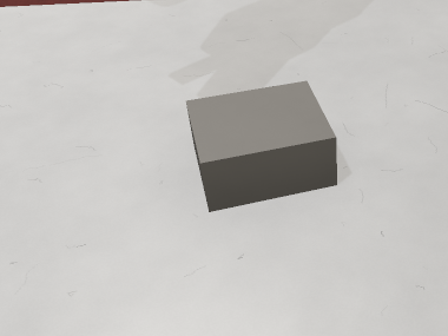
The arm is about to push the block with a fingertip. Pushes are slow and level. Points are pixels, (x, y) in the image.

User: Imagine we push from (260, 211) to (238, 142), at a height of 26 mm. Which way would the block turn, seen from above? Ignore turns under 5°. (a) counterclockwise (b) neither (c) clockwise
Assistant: c

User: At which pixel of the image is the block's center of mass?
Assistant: (260, 142)

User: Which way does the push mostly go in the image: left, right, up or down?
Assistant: up
